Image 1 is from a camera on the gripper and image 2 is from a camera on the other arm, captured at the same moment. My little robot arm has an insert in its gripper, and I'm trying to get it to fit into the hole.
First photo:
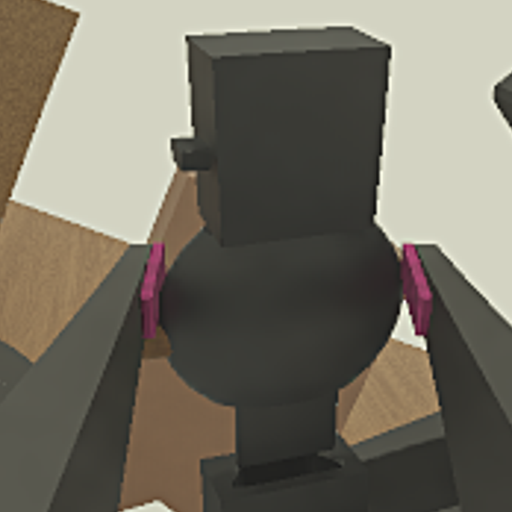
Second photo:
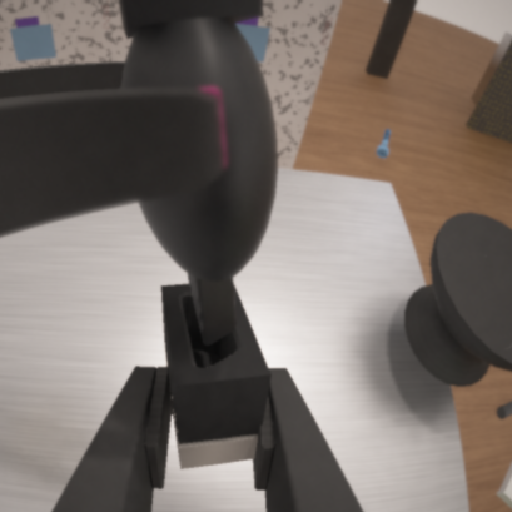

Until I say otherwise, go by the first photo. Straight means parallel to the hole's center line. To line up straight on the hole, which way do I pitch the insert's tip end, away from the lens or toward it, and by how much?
Toward the lens, 5.9°
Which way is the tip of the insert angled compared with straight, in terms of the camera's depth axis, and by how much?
Away from the camera, 5.9°
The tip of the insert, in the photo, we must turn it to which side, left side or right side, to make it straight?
right
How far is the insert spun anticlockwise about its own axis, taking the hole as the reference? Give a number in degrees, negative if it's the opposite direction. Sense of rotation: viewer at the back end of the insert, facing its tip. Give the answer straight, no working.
0.0
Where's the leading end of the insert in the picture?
[282, 449]
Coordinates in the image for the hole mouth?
[283, 465]
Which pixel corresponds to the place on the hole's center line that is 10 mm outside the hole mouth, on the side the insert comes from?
[282, 416]
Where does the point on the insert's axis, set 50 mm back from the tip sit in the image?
[285, 181]
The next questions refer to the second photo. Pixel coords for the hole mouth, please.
[208, 324]
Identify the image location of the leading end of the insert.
[212, 309]
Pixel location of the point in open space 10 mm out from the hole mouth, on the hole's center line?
[209, 273]
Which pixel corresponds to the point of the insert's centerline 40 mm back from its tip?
[184, 54]
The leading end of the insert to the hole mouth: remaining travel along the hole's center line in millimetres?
3.0 mm
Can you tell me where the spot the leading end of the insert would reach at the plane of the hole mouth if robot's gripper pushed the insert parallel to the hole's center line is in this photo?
[211, 323]
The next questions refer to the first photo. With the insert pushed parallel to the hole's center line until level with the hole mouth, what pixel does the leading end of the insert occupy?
[282, 464]
